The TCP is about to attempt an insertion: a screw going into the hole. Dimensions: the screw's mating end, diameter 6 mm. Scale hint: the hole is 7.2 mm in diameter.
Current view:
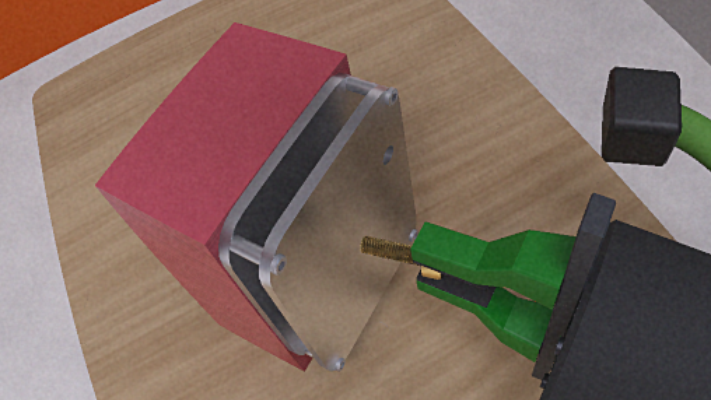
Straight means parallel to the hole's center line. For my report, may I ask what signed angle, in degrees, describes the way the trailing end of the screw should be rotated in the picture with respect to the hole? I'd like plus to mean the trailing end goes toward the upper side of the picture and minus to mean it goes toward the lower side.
-10°
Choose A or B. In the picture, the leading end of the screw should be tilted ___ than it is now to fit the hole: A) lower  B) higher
B
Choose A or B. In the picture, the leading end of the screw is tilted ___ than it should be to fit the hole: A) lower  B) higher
A
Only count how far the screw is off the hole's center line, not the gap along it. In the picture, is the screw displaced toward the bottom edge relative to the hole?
Yes
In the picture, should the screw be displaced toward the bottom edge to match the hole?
No
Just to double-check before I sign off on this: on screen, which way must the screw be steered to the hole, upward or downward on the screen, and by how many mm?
Upward, 30.4 mm
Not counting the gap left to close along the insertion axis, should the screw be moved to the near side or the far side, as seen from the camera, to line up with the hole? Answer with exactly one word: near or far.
far
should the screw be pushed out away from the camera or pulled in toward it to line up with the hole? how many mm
pushed out away from the camera, 15.0 mm
